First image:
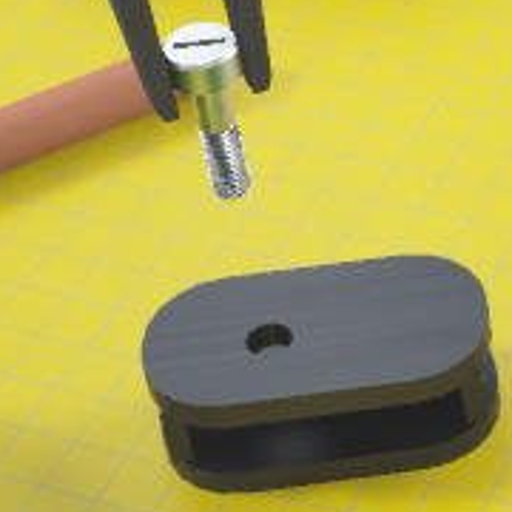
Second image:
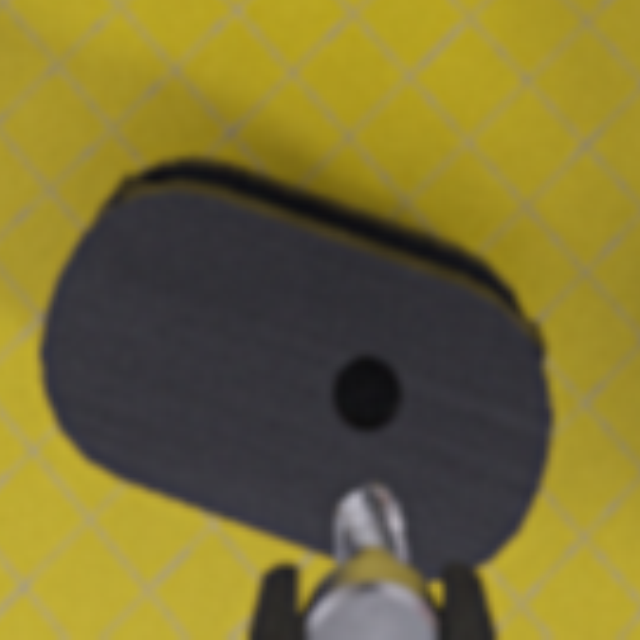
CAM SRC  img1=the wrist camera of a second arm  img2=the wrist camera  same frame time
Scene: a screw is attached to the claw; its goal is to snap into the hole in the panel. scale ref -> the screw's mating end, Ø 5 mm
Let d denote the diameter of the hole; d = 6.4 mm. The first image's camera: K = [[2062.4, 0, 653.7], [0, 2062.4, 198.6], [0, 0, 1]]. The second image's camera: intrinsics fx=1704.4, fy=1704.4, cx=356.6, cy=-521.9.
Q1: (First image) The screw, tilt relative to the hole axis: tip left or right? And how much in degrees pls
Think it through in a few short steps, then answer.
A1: Tip at x=232, y=189
20 mm back along its center line: x=204, y=64
If it were straight, that would be at x=204, y=64
The difference has a component of 0.0 px right
At about 8.36 px/mm, that's 0.0 / 8.36 = 0.0 mm
Its tail end leans asin(0.0 / 20) = 0° that way
So: 0°
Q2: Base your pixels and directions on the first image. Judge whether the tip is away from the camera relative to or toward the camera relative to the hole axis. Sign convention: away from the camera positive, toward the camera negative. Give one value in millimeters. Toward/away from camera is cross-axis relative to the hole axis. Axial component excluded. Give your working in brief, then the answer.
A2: The first image: tip at x=232, y=189, hole at x=268, y=339
The second image: tip at x=369, y=520, hole at x=367, y=393
Let g be the gap along the axis, d the offset away from the first image's camera, and s the offset to the right in the first image
s ≈ -0.2 mm
In the first image it looks 19.9 mm out along the axis: 0.73 g + 0.68 d = 19.9
In the second image it looks 8.4 mm out along the axis: 0.29 g + 0.94 d - 0.18 s = 8.4
Solving: g = 26.6 mm, d = 0.7 mm
So: 0.7
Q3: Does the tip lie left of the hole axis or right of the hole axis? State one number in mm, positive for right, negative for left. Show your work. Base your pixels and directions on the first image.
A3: Tip at x=232, y=189, hole at x=268, y=339
Gap along the axis ≈ 26.4 mm
Pushed straight in, it lands at x=266, y=336
Its miss has a component of 1.4 px left
Scale that way ≈ 7.47 px/mm
Offset = 1.4 / 7.47 = 0.2 mm
So: -0.2
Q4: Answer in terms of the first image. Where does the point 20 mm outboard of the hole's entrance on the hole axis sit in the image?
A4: x=243, y=230
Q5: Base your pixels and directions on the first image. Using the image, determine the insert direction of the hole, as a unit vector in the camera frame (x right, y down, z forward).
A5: [0.04, 0.76, 0.65]
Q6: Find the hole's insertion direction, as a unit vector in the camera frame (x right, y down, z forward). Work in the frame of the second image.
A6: [0.00, 0.20, 0.98]
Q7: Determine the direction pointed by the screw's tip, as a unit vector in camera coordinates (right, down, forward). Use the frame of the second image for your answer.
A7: [0.00, 0.20, 0.98]
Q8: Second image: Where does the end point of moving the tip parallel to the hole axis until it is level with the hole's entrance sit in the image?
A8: x=367, y=404
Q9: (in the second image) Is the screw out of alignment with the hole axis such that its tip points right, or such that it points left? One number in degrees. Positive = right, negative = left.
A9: 0
